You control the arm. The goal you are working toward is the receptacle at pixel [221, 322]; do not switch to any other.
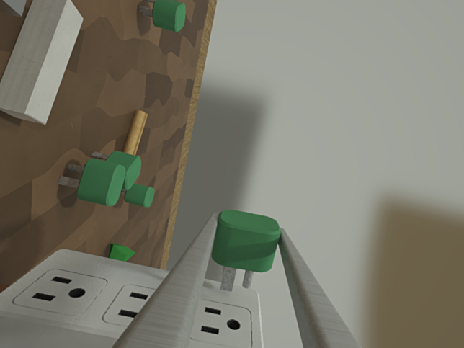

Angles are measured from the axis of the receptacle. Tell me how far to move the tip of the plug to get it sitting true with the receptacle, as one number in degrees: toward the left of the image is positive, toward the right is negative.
2°
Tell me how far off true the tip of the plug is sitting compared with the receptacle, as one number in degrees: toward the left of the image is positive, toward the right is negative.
-2°
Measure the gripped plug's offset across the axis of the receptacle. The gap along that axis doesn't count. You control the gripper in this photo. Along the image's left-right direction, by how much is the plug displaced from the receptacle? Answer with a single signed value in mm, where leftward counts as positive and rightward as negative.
-1.8 mm
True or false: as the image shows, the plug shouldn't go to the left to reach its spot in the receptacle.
False
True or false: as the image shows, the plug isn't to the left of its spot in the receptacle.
True
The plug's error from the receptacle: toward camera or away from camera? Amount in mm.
Away from camera, 21.0 mm.
